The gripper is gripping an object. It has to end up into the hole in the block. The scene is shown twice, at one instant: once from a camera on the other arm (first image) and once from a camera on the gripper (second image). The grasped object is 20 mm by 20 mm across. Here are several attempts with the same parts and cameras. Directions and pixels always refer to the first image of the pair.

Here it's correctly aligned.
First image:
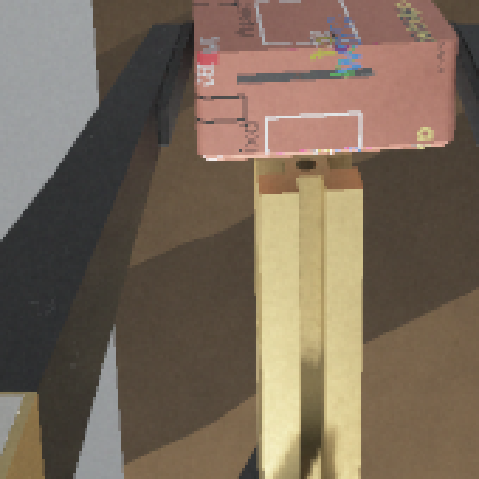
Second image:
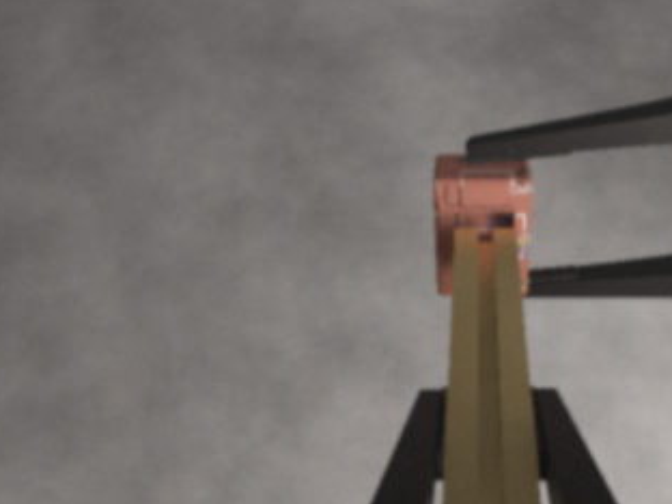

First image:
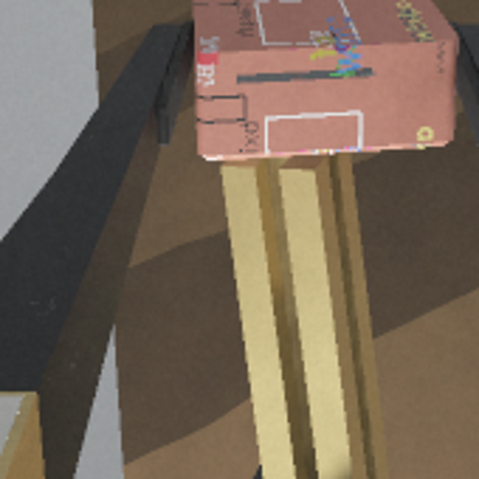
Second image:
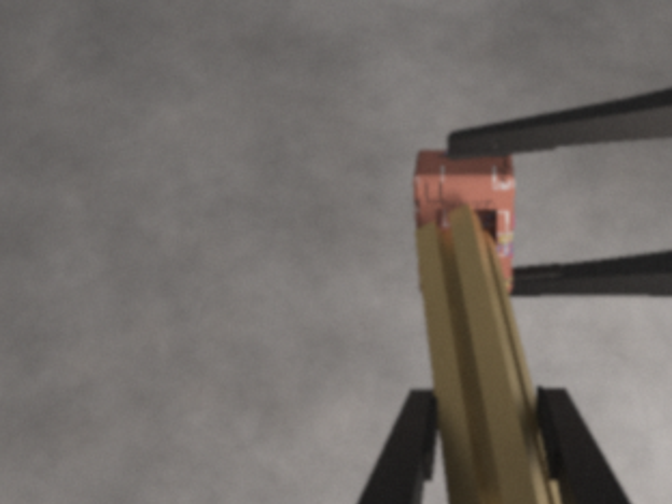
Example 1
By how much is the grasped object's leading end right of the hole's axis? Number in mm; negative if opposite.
-4.1
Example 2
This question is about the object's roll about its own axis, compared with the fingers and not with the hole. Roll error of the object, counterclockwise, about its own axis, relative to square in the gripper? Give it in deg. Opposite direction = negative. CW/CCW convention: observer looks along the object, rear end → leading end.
27
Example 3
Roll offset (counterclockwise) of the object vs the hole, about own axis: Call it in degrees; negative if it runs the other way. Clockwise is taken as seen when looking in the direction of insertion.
28
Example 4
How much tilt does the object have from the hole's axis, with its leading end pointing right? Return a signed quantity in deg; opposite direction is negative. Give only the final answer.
-7
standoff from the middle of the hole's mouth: 8.1 mm

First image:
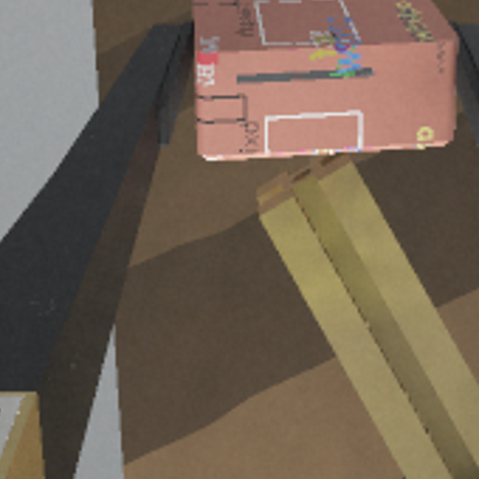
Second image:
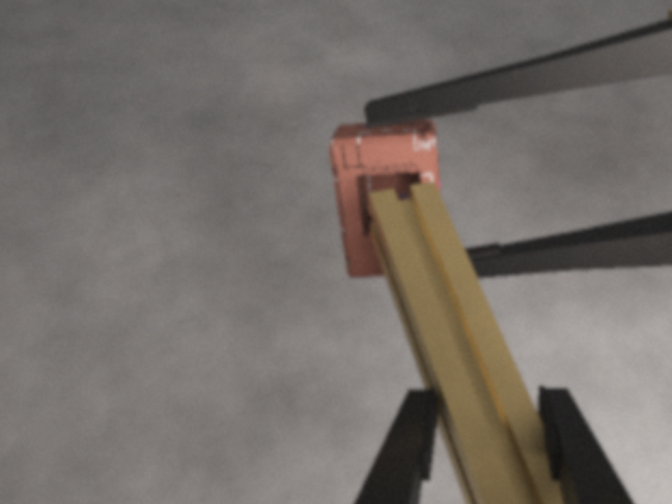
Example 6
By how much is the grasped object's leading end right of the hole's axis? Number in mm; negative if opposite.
-0.9
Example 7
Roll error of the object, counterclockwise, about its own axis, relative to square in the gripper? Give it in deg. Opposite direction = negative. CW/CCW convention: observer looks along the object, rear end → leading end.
-6
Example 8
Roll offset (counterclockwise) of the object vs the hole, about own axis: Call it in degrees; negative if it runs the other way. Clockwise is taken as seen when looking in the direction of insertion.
-2
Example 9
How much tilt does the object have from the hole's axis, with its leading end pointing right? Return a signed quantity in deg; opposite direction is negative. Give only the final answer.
-29
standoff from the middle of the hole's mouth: 10.3 mm

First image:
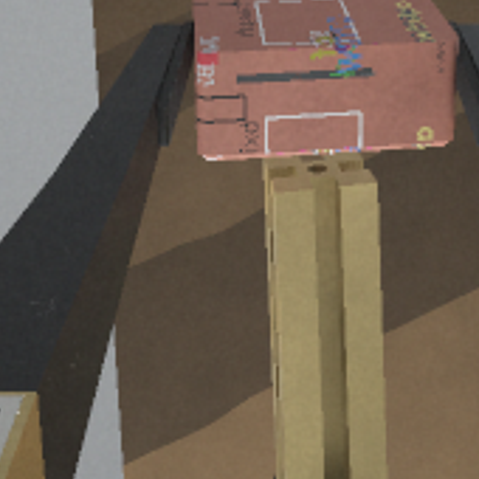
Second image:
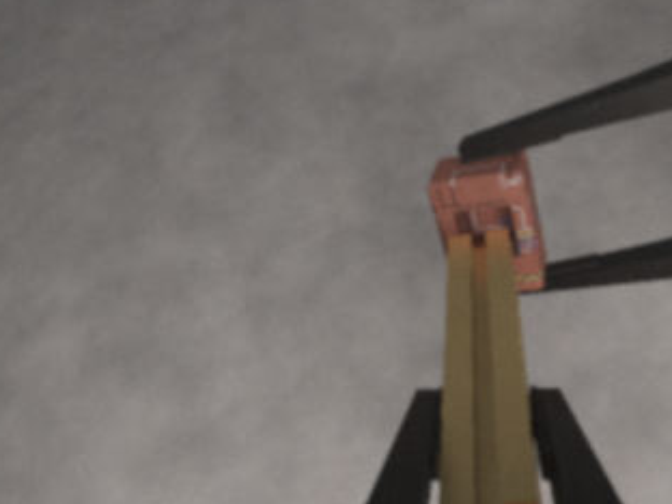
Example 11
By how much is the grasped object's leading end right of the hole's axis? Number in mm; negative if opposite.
2.4
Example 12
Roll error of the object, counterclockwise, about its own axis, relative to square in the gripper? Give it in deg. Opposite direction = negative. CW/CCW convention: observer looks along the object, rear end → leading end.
10
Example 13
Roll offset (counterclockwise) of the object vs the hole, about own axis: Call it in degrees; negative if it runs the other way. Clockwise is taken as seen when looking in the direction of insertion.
-2
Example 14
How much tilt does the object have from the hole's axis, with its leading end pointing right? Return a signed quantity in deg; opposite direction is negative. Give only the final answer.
-2
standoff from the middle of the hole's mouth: 11.6 mm

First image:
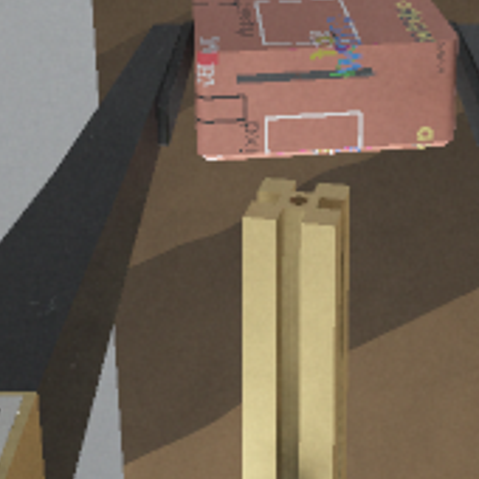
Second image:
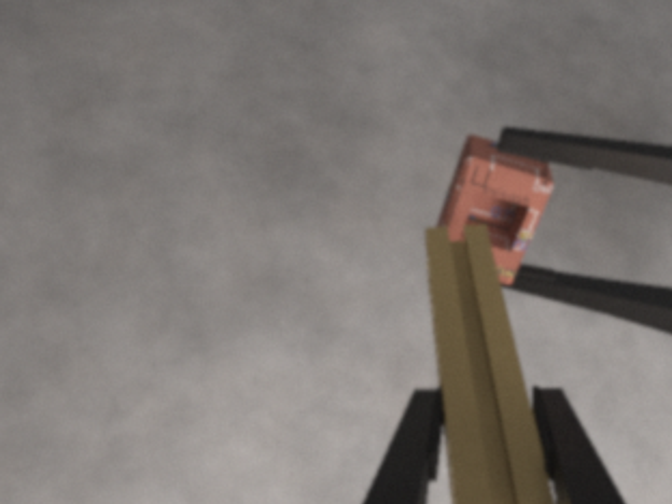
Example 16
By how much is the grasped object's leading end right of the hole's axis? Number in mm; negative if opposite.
-1.6
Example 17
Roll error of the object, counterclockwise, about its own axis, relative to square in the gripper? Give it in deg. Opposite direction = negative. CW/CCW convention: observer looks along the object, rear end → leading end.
0
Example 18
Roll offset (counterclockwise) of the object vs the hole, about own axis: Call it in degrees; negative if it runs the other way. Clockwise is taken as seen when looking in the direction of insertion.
18
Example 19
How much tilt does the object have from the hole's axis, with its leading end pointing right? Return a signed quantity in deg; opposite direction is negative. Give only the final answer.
1
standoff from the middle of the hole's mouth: 27.2 mm

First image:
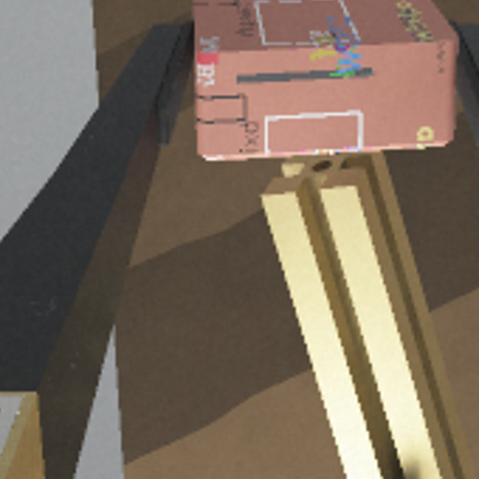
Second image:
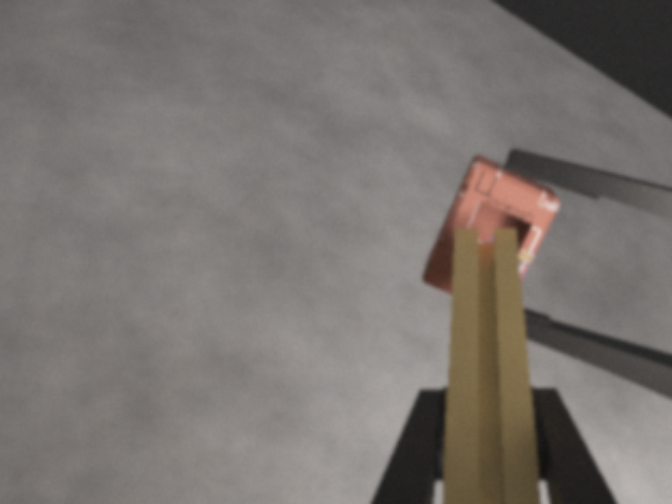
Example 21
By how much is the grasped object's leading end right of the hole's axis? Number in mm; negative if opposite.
3.2
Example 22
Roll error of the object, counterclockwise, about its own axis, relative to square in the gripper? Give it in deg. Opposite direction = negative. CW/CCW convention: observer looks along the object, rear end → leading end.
0
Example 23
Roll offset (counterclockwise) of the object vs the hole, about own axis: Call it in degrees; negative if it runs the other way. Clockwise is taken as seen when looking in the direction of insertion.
24
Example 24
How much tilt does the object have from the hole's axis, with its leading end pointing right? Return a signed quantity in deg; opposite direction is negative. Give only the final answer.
-16
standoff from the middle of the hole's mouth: 11.9 mm
